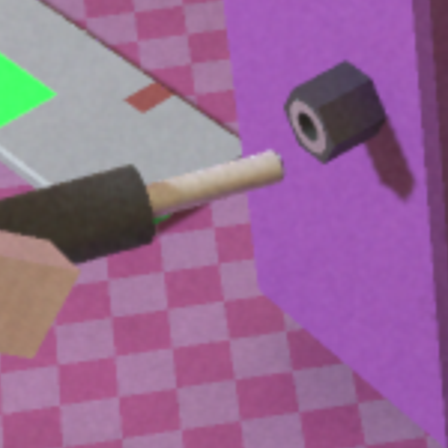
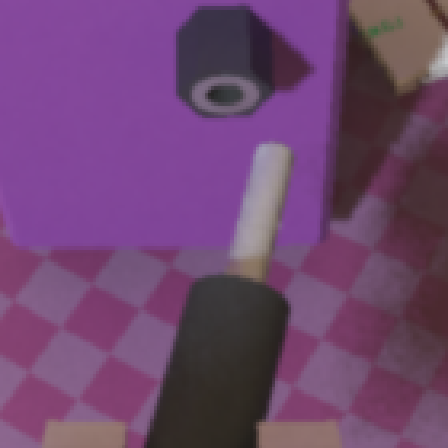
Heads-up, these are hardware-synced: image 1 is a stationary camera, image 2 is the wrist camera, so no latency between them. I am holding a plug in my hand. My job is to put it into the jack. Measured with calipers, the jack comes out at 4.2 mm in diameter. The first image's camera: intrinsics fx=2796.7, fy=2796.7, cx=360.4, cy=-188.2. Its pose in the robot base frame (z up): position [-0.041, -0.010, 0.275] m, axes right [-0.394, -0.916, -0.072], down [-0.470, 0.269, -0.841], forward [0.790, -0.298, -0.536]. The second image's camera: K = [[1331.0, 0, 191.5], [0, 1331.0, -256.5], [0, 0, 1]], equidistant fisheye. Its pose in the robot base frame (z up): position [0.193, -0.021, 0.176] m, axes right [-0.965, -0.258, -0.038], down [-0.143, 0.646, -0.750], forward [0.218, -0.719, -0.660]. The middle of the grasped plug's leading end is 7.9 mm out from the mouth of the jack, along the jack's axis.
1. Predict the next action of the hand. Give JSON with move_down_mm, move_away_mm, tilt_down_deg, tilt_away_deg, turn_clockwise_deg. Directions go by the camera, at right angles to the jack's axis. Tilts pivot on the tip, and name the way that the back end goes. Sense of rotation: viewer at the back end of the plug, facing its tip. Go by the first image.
{"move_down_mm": -2.5, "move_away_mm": 4.6, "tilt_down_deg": 13, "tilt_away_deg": -6, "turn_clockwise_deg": 0}
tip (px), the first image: (280,165)
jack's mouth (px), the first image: (308,126)
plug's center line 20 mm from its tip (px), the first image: (123,208)
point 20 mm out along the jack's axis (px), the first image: (175,200)
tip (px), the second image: (276,150)
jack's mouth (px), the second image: (225,94)
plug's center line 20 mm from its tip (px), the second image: (234,320)
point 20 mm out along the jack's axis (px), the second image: (228,265)
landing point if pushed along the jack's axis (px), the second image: (273,85)
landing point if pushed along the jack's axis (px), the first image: (332,136)
